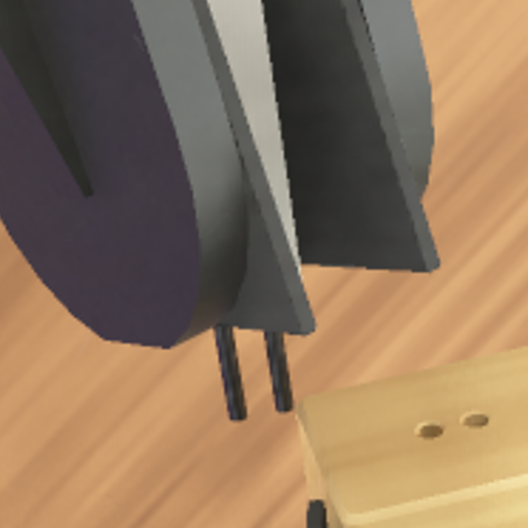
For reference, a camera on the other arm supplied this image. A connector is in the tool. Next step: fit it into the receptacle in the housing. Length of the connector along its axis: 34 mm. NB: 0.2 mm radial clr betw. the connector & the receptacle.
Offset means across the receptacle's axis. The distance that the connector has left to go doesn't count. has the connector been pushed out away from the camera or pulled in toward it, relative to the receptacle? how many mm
pushed out away from the camera, 2.0 mm

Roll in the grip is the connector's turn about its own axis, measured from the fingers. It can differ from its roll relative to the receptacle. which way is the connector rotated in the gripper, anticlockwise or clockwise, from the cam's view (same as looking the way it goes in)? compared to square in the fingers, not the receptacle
clockwise

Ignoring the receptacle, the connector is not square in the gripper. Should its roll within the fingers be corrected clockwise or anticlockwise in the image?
Anticlockwise

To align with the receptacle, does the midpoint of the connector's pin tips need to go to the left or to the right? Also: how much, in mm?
10.1 mm right

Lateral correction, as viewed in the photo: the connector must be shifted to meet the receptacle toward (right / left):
Right

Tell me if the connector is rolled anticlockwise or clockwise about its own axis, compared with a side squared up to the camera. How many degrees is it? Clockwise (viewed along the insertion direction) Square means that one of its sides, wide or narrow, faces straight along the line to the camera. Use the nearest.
2.6° anticlockwise
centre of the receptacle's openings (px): (453, 424)
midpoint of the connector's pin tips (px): (261, 412)
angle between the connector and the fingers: 18.5°
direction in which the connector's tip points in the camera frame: [0.09, 0.84, 0.54]
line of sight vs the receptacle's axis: 55.9°
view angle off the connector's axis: 57.0°
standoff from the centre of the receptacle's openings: 1.1 mm
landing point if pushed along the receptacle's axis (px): (264, 428)
